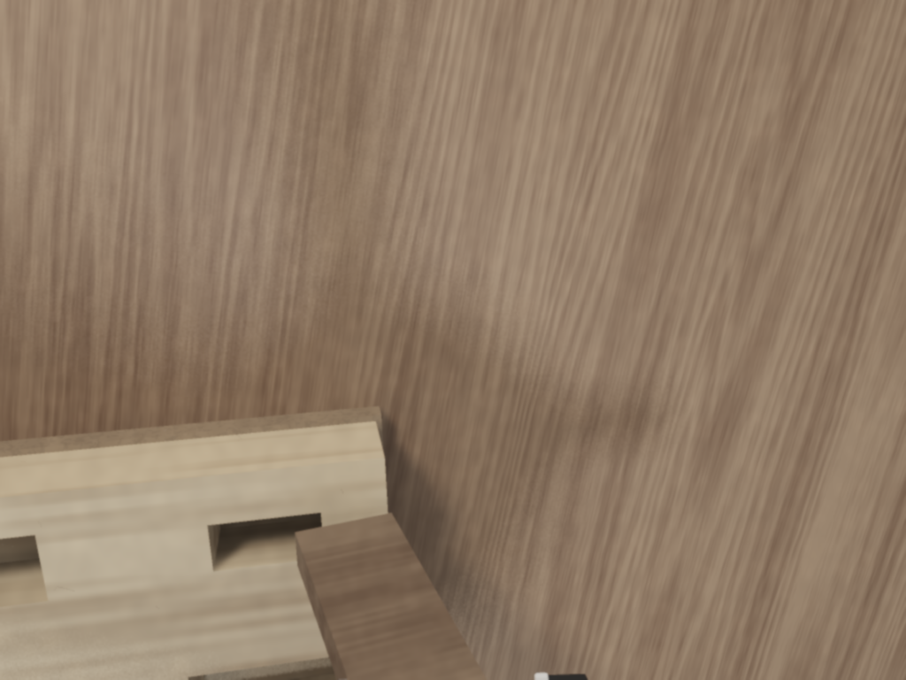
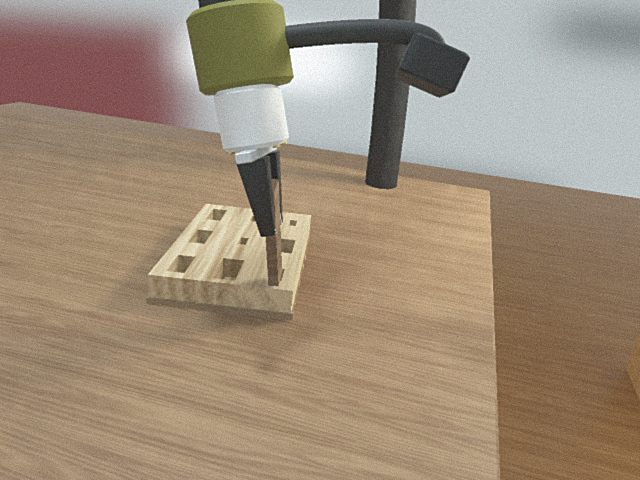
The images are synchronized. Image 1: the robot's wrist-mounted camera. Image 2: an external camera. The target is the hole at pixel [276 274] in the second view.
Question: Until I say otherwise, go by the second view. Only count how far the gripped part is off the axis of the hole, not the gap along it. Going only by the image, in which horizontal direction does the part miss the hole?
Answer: Leftward
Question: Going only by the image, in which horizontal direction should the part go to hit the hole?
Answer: Rightward
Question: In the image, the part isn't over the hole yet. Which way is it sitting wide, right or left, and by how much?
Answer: Left, 1 mm
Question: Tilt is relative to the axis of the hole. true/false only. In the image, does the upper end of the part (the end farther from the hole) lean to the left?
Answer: true
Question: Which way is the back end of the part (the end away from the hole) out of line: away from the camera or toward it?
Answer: Toward it
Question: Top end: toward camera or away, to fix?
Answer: away
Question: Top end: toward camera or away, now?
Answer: toward
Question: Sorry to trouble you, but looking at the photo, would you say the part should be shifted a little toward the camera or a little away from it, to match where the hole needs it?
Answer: away
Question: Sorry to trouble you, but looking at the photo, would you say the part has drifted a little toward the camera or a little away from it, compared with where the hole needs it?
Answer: toward
